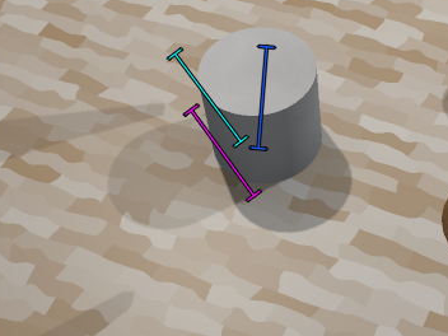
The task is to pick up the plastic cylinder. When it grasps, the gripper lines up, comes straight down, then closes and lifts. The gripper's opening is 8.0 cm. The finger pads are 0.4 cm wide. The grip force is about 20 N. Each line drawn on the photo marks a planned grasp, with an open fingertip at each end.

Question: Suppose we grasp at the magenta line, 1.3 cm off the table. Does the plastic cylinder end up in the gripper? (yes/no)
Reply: no
